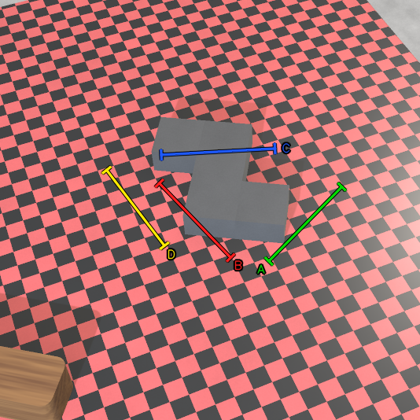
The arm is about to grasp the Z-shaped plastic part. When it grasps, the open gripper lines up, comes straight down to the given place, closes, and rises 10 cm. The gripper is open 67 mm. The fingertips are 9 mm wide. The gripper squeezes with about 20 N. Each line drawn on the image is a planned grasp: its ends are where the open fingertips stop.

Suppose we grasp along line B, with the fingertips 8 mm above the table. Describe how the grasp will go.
It slips out as the fingers close.
